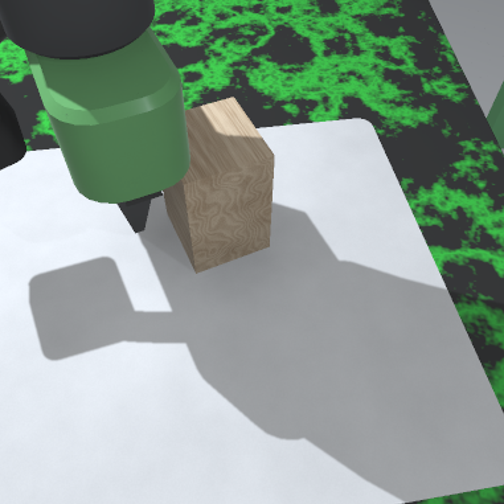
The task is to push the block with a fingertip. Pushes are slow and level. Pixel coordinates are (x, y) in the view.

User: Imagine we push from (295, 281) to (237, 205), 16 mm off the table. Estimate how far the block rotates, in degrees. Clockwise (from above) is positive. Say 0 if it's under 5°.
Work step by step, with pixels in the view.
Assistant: In the view, it goes mostly up.
The center of mass is at (214, 188). Projected to the push's height, it's at (216, 213).
The push's line passes right of the center of mass.
Pushing up, right of the center of mass, turns it counterclockwise.
Answer: -45
